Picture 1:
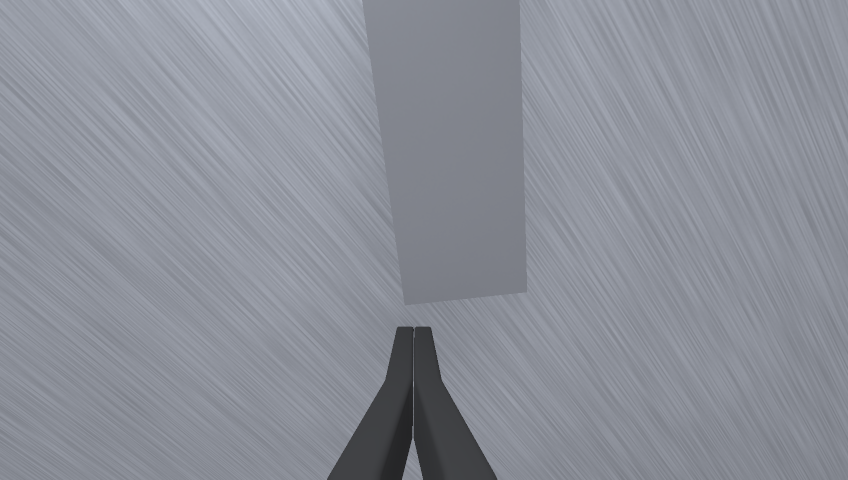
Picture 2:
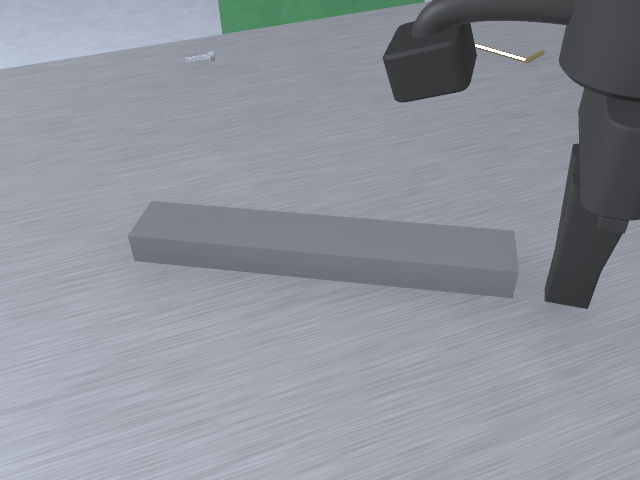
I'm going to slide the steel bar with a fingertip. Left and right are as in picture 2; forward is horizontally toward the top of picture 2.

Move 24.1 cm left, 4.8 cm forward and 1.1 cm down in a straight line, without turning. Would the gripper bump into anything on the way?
Yes
